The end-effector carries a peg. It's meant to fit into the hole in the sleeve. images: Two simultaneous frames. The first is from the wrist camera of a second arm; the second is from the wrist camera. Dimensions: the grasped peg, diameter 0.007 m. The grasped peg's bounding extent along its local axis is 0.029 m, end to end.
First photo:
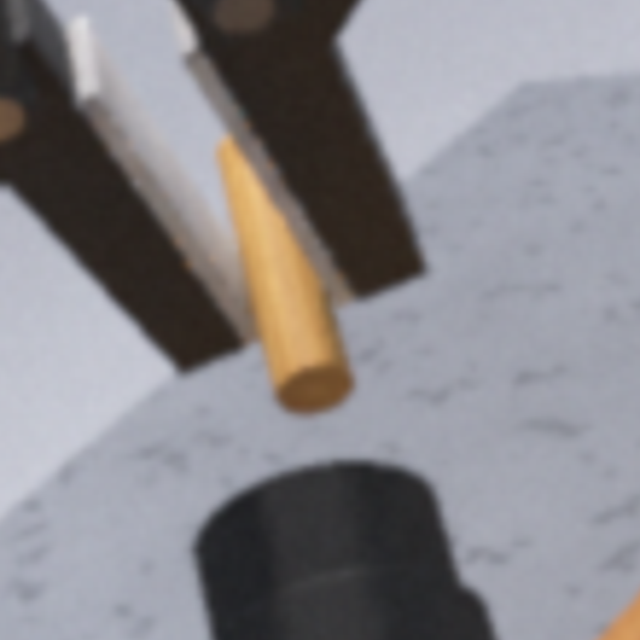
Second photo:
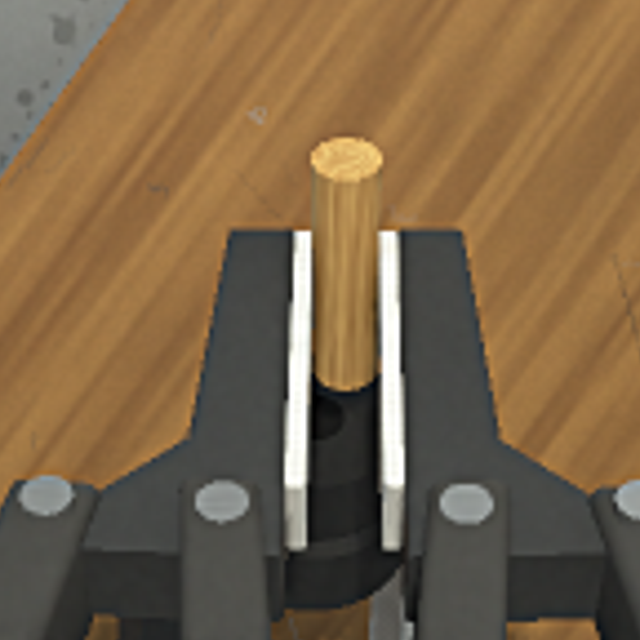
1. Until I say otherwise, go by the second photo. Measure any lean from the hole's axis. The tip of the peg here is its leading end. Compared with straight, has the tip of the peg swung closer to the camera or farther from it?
closer
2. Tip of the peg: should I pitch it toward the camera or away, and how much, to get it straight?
Away, 2°
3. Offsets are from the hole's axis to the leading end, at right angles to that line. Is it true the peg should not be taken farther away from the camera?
No
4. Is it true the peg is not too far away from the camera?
Yes
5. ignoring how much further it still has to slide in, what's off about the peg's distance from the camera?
it's too close
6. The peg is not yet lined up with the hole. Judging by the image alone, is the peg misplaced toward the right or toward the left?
Toward the right
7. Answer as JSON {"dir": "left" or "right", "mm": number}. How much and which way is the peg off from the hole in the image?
{"dir": "right", "mm": 3.5}
